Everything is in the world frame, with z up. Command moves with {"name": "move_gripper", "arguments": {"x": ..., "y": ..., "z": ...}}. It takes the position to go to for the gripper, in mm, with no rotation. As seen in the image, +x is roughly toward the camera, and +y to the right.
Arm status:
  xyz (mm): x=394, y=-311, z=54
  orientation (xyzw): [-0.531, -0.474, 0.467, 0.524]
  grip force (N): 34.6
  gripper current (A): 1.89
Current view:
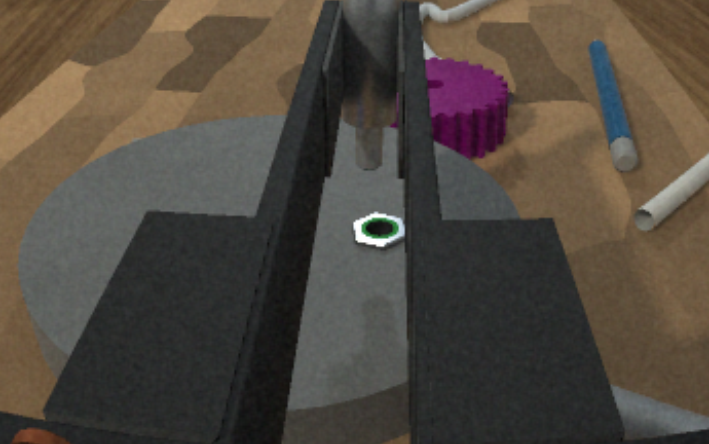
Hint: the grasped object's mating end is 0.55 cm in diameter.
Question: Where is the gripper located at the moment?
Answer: x=394, y=-311, z=54
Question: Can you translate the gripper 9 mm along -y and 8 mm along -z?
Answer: {"name": "move_gripper", "arguments": {"x": 394, "y": -320, "z": 46}}
